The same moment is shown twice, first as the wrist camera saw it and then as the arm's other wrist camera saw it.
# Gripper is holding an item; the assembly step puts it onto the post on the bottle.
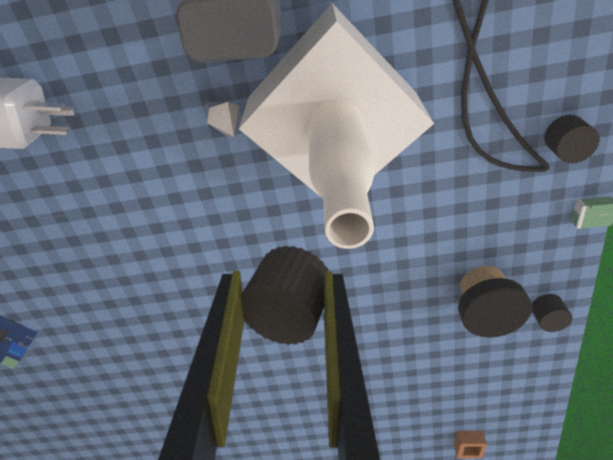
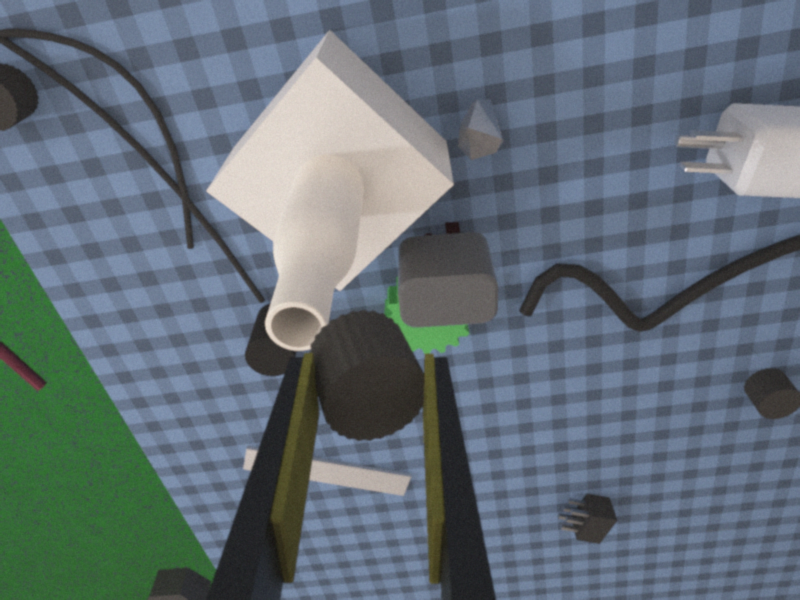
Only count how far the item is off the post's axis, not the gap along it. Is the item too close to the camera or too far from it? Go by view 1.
Too far
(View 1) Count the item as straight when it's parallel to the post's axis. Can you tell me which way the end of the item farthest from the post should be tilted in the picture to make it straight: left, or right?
Right
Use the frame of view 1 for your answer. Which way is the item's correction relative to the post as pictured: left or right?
Right
